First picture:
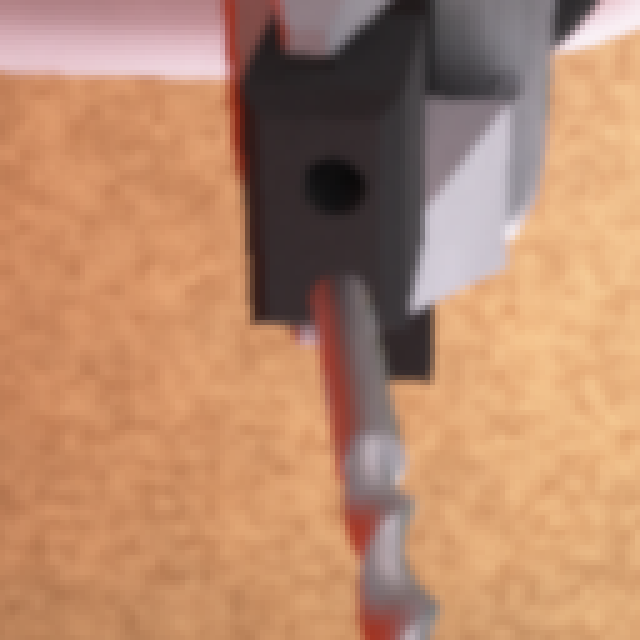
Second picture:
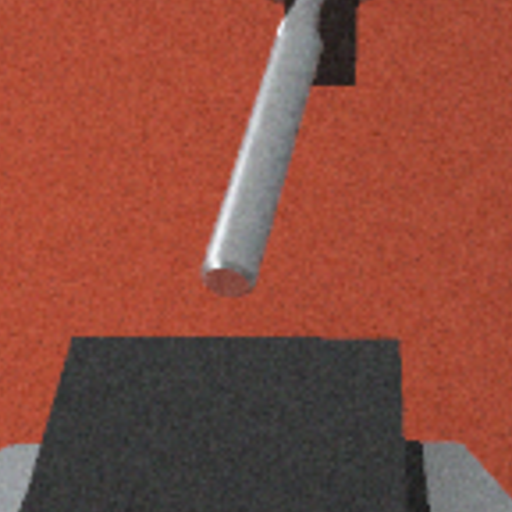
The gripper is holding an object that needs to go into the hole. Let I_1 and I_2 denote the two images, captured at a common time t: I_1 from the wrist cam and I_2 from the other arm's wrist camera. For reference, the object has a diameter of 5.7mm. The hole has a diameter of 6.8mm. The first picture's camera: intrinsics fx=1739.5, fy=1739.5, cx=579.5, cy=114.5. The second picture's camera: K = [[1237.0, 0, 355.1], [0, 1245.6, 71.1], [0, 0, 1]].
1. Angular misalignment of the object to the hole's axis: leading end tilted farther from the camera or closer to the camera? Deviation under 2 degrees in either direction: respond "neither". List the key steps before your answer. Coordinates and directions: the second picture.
Leading end at (226, 283)
30 mm back along its center line: (287, 80)
If it were straight, that would be at (249, 121)
The difference has a component of 49.3 px closer to the camera
At about 7.22 px/mm, that's 49.3 / 7.22 = 6.8 mm
Its tail end leans asin(6.8 / 30) = 13° that way, so its leading end points farther from the camera
=> Farther
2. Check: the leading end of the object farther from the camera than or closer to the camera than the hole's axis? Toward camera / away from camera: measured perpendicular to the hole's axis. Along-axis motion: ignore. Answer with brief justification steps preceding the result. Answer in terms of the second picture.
The second picture: leading end at (226, 283), hole at (287, 378)
The first picture: leading end at (339, 298), hole at (334, 187)
Let g be the gap along the axis, d the offset away from the second picture's camera, and s the offset to the right in the second picture
s ≈ -6.8 mm
In the second picture it looks 8.8 mm out along the axis: 0.69 g - 0.72 d - 0.03 s = 8.8
In the first picture it looks 3.8 mm across the axis (right is positive): -0.92 d - 0.39 s = 3.8
Solving: g = 11.2 mm, d = -1.2 mm
=> Closer
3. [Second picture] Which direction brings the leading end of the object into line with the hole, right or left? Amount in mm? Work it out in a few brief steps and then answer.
Leading end at (226, 283), hole at (287, 378)
Gap along the axis ≈ 11.2 mm
Pushed straight in, it lands at (215, 362)
Its miss has a component of 73.5 px left
Scale that way ≈ 10.87 px/mm
Offset = 73.5 / 10.87 = 6.8 mm
=> Right, 6.8 mm
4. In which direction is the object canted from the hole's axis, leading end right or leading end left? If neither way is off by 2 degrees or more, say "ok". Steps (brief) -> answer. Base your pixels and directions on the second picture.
Leading end at (226, 283)
30 mm back along its center line: (287, 80)
If it were straight, that would be at (249, 121)
The difference has a component of 34.3 px right
At about 8.42 px/mm, that's 34.3 / 8.42 = 4.1 mm
Its tail end leans asin(4.1 / 30) = 8° that way, so its leading end points left
=> Left
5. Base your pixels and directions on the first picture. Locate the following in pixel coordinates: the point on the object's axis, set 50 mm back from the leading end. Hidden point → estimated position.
(388, 554)
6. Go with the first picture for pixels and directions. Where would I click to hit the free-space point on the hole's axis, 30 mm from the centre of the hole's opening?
(285, 344)
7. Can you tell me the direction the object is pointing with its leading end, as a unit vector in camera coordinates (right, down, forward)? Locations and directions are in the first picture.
[-0.20, -0.27, 0.94]
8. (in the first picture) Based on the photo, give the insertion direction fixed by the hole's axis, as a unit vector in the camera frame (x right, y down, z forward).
[0.02, -0.42, 0.91]
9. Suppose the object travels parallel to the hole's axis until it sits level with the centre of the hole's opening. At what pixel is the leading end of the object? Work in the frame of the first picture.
(354, 243)
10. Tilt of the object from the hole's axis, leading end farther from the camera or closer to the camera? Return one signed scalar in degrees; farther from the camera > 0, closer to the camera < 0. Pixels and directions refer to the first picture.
12
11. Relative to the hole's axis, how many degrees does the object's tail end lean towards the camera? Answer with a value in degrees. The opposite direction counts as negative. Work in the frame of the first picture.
12
